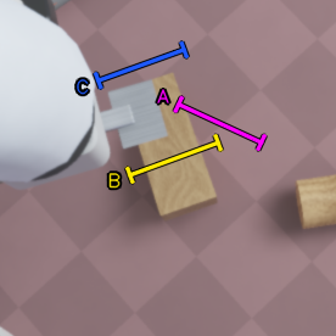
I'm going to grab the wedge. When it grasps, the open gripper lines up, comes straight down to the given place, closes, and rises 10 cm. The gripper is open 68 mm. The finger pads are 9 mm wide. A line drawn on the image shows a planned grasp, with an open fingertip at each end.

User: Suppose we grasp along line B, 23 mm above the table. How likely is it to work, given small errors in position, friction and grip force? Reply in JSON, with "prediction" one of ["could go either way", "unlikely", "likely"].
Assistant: {"prediction": "likely"}
